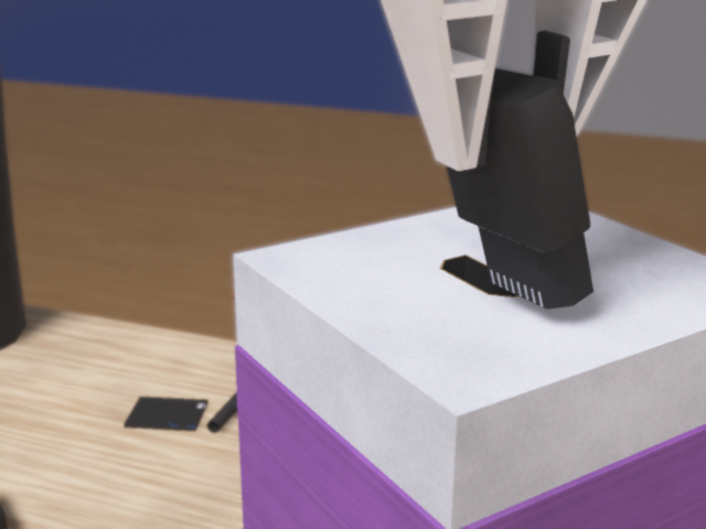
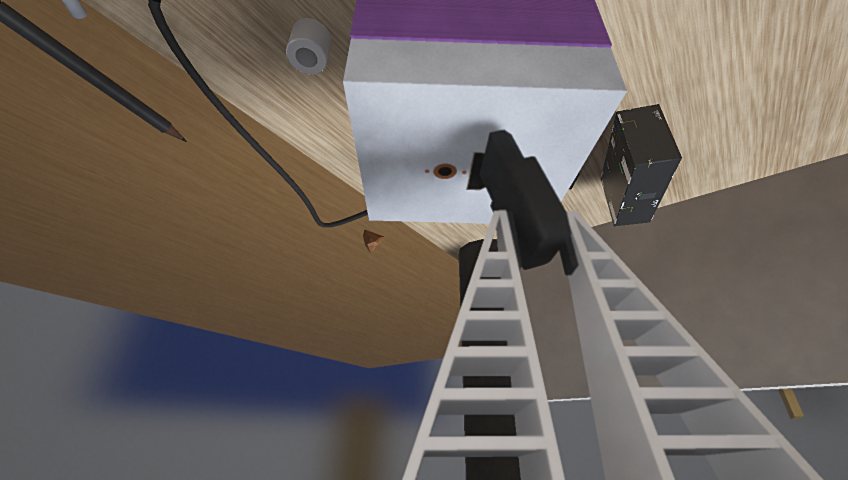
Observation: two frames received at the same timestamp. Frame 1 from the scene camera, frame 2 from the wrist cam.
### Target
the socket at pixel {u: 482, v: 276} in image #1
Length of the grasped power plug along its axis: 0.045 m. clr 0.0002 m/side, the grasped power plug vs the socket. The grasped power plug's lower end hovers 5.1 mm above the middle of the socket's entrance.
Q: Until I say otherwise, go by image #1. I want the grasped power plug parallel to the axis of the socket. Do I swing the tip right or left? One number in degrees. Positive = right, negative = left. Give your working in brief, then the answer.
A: Tip at [534, 285]
30 mm back along its center line: [508, 154]
If it were straight, that would be at [547, 142]
The difference has a component of 38.1 px left
At about 5.35 px/mm, that's 38.1 / 5.35 = 7.1 mm
Its back end leans asin(7.1 / 30) = 14° that way, so its tip points right
Answer: -14

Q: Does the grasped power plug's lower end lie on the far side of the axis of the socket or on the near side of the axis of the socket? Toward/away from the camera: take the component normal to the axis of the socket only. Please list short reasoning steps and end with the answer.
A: Image #1: tip at [534, 285], socket at [482, 276]
Image #2: tip at [495, 151], socket at [482, 172]
Let g be the gap along the axis, d the offset away from image #1's camera, and s the offset to the right in image #1
s ≈ 11.2 mm
In image #1 it looks -1.1 mm out along the axis: 0.92 g + 0.39 d - 0.01 s = -1.1
In image #2 it looks 5.6 mm across the axis (right is positive): -0.82 d - 0.58 s = 5.6
Solving: g = 5.2 mm, d = -14.8 mm
Answer: near side

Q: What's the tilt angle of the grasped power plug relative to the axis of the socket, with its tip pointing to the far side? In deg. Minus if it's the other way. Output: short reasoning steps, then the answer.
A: If it were straight, the grasped power plug would be seen about 67° from end-on
It's seen about 56° from end-on
Its back end leans 67 - 56 = 11° to the near side, so its tip points to the far side
Answer: 11

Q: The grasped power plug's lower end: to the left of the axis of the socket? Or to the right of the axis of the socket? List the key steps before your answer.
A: Tip at [534, 285], socket at [482, 276]
Gap along the axis ≈ 5.1 mm
Pushed straight in, it lands at [532, 308]
Its miss has a component of 53.0 px right
Scale that way ≈ 4.74 px/mm
Offset = 53.0 / 4.74 = 11.2 mm
Answer: right
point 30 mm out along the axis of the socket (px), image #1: [490, 145]
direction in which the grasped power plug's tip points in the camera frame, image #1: [0.26, 0.83, 0.49]
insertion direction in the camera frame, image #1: [-0.01, 0.93, 0.38]
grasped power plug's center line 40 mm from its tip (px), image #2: [539, 240]
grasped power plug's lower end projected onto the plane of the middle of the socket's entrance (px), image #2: [494, 141]

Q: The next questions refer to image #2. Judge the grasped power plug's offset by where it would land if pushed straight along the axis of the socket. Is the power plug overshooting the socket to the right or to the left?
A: right

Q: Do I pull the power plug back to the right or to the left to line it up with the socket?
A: left
